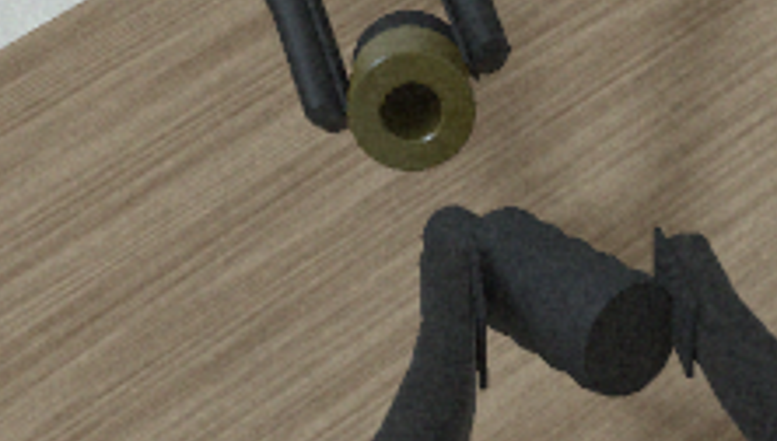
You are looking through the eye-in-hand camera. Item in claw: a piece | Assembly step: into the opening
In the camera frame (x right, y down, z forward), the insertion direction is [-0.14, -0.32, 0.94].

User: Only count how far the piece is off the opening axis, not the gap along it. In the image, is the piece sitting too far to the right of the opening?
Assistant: Yes
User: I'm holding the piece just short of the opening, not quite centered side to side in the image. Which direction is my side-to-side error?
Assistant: Rightward.
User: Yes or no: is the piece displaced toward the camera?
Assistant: No
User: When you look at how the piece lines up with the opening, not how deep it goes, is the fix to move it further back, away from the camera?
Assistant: No
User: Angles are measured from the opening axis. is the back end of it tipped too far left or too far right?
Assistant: right
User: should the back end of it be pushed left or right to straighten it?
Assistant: left
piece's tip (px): x=447, y=232
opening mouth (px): x=412, y=112
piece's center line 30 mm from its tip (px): x=587, y=313
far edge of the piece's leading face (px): x=448, y=260
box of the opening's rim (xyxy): [381, 83, 442, 141]
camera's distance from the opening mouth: 18.8 cm
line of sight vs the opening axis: 18 degrees
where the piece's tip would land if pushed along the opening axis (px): x=444, y=203
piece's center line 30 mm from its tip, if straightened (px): x=457, y=336
